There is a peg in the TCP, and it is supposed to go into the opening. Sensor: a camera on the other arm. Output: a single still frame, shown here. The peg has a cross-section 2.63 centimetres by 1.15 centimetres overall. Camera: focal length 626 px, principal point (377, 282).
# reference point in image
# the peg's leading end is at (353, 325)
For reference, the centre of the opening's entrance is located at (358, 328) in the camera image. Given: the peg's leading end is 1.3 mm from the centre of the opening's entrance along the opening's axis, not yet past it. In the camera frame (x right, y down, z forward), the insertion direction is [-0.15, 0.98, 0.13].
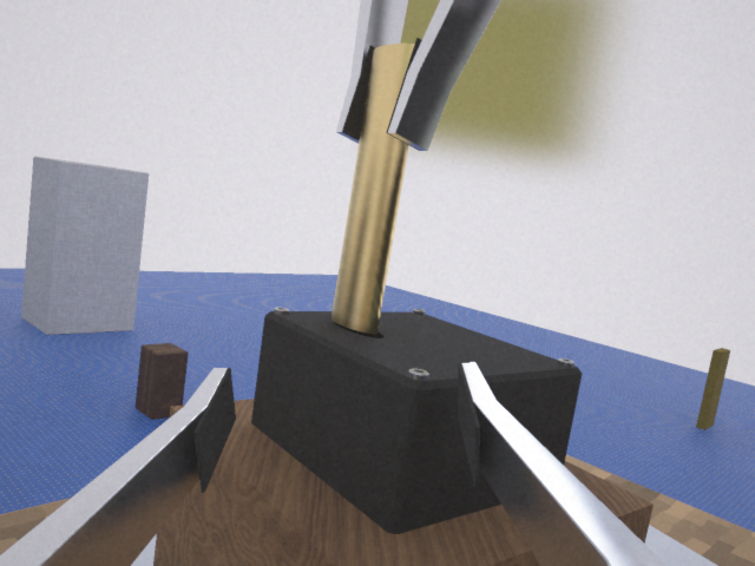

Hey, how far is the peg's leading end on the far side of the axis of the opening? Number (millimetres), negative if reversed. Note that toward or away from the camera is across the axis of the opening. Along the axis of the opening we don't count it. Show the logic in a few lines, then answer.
Tip at (353, 325), opening at (358, 328)
Gap along the axis ≈ 1.3 mm
Pushed straight in, it lands at (353, 328)
Its miss has a component of 0.8 px closer to the camera
Scale that way ≈ 0.54 px/mm
Offset = 0.8 / 0.54 = 1.5 mm
Answer: -1.5

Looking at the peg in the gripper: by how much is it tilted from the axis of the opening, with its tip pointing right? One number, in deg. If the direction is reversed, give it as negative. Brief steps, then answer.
Tip at (353, 325)
50 mm back along its center line: (374, 196)
If it were straight, that would be at (372, 195)
The difference has a component of 2.1 px right
At about 2.67 px/mm, that's 2.1 / 2.67 = 0.8 mm
Its back end leans asin(0.8 / 50) = 1° that way, so its tip points left
Answer: -1

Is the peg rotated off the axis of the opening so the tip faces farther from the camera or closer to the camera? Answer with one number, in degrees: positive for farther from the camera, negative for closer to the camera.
-2

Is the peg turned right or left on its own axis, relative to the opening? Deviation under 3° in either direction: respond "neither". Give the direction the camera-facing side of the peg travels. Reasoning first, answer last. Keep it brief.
Across its tip, its midline runs from (341, 325) to (365, 326)
Matched to the opening, that would run from (341, 325) to (365, 326)
So it's rolled about 0°
Answer: neither

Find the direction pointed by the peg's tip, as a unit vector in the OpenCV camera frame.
[-0.16, 0.98, 0.10]

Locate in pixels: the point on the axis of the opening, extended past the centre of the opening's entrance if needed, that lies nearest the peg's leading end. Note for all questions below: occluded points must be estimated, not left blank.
(358, 325)
